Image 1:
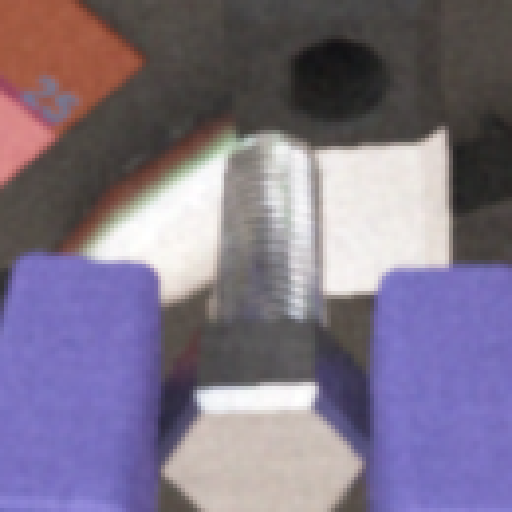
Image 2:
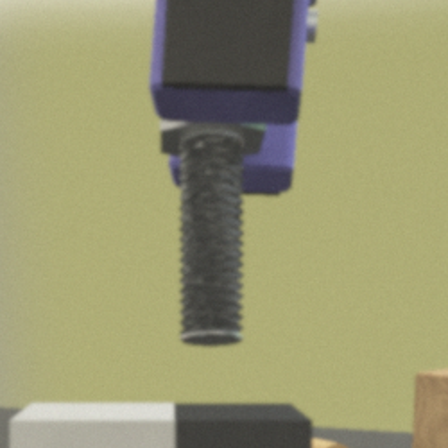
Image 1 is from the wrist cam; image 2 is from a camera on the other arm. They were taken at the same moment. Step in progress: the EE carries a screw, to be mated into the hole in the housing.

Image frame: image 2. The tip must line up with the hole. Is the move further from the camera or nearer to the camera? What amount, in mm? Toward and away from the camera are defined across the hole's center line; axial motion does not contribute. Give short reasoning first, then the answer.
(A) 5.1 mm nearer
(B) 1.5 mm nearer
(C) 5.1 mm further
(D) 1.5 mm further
Image 2: tip at (211, 341), hole at (228, 409)
Image 1: tip at (272, 172), hole at (338, 85)
Let g be the gap along the axis, d the offset away from image 2's camera, and s the offset to the right in image 2
s ≈ -2.0 mm
In image 2 it looks 8.3 mm out along the axis: 0.99 g - 0.11 d = 8.3
In image 1 it looks -5.2 mm across the axis (right is positive): -1.0 d + 0.03 s = -5.2
Solving: g = 9.0 mm, d = 5.1 mm
Answer: A
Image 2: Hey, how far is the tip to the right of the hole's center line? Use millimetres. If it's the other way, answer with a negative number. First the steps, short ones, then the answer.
Tip at (211, 341), hole at (228, 409)
Gap along the axis ≈ 8.9 mm
Pushed straight in, it lands at (211, 414)
Its miss has a component of 16.8 px to the left
Scale that way ≈ 8.39 px/mm
Offset = 16.8 / 8.39 = 2.0 mm
Answer: -2.0
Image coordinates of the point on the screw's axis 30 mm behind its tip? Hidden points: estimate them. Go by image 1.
(263, 451)
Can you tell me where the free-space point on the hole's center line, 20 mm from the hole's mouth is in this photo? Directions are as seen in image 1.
(342, 241)
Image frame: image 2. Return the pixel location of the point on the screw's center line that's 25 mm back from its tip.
(211, 136)
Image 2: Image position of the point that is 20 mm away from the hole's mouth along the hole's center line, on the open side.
(228, 238)
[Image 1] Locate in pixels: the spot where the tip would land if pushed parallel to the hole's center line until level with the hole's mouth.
(273, 106)
